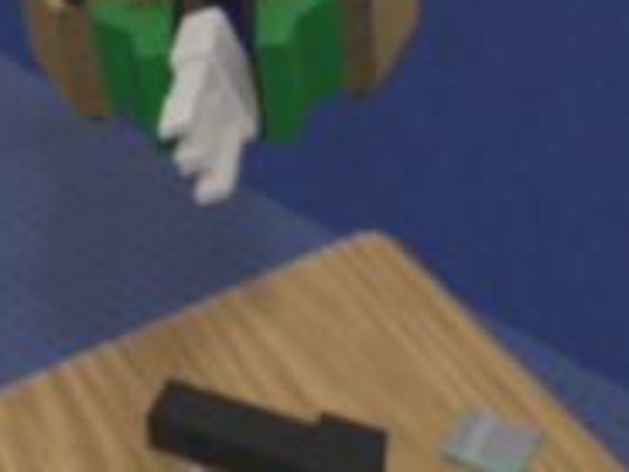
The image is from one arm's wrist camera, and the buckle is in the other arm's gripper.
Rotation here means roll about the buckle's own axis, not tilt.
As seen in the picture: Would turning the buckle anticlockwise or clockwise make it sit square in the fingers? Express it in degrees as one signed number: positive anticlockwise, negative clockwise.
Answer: -19
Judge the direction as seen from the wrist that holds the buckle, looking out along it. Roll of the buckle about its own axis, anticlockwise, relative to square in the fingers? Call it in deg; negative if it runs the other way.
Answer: -19
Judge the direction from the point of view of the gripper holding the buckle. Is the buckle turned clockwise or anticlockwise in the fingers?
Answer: clockwise
